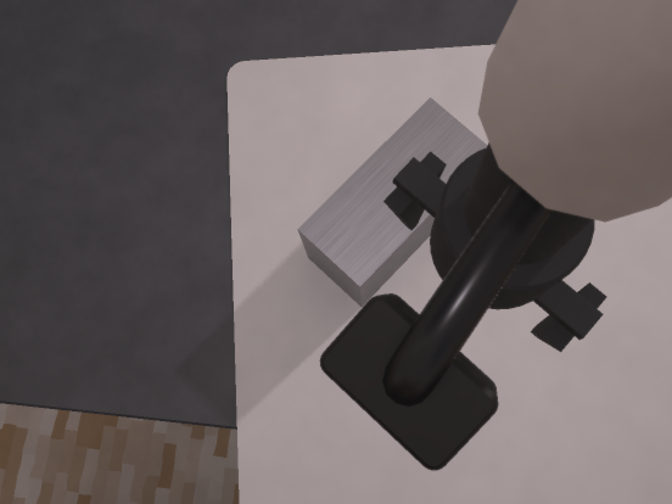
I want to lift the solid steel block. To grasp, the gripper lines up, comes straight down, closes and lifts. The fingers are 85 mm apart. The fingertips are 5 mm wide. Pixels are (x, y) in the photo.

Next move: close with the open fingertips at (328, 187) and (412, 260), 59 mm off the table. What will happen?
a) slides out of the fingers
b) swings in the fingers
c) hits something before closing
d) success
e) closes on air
a
